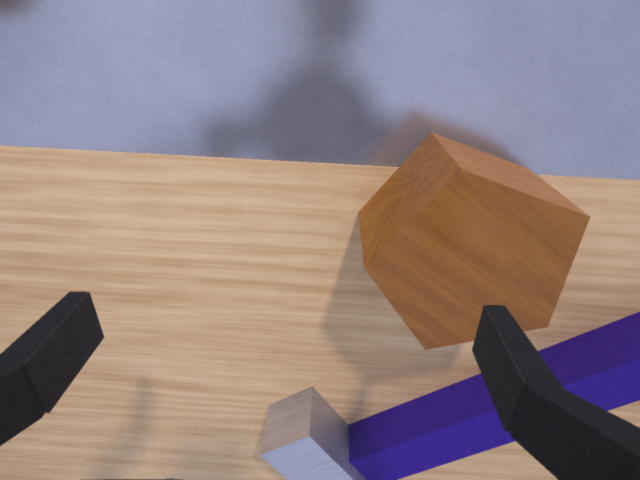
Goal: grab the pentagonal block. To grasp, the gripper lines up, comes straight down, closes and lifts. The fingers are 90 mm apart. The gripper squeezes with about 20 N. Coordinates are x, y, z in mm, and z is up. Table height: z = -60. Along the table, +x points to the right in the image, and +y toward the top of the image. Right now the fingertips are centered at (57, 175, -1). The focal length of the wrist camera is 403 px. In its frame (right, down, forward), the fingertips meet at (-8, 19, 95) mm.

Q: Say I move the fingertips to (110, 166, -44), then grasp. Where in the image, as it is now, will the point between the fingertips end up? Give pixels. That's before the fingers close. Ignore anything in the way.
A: (457, 259)

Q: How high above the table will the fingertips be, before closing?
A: 16 mm

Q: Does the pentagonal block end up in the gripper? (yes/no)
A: yes
